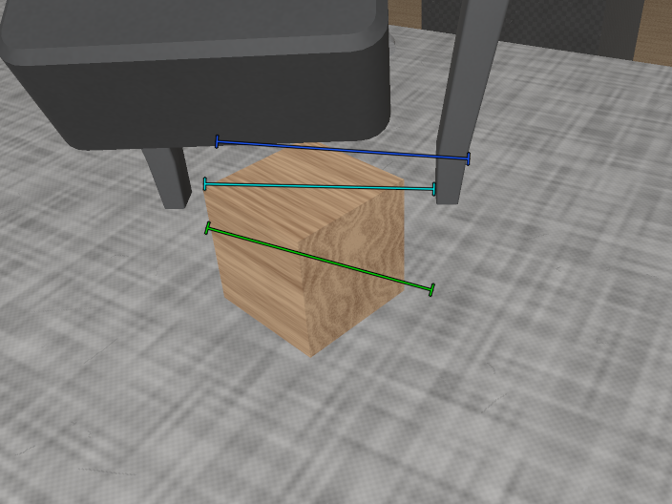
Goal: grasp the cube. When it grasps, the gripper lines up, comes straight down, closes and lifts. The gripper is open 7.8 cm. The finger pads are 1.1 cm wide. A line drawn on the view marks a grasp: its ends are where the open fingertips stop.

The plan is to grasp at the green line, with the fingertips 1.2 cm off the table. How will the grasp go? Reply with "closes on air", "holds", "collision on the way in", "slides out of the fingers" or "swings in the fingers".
holds
